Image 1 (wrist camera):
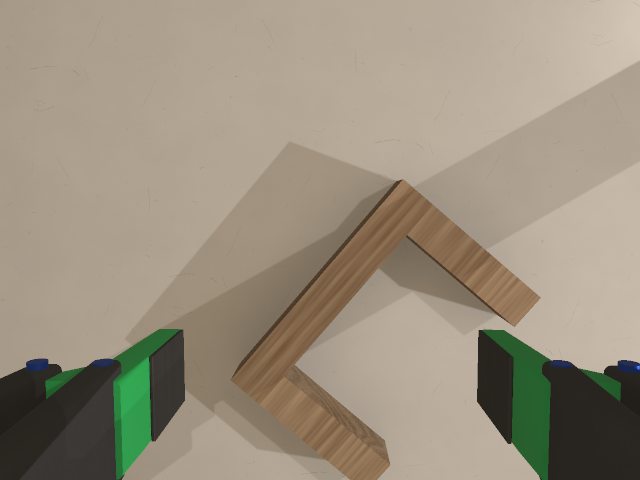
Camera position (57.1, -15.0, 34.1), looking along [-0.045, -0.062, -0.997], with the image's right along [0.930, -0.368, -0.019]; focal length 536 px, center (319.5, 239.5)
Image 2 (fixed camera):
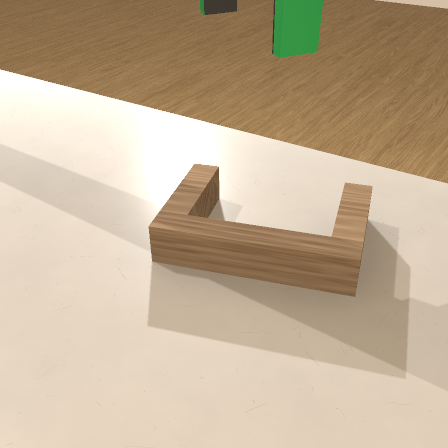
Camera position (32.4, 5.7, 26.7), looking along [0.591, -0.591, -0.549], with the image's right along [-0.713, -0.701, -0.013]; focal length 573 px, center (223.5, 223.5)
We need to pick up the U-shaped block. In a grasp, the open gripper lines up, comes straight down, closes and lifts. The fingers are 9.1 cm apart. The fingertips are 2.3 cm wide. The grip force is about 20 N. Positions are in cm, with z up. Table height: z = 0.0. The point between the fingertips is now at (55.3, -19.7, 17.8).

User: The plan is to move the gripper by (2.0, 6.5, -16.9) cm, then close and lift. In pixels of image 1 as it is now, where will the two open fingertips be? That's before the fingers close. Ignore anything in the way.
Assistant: (247, 174) and (395, 173)

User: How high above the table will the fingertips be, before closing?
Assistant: 0.9 cm

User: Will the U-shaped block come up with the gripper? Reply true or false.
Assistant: false

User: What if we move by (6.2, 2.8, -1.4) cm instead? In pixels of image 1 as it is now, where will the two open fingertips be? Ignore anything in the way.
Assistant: (335, 206) and (614, 205)

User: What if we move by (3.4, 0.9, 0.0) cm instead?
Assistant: (274, 299) and (572, 300)

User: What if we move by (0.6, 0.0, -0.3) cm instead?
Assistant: (203, 355) and (492, 356)
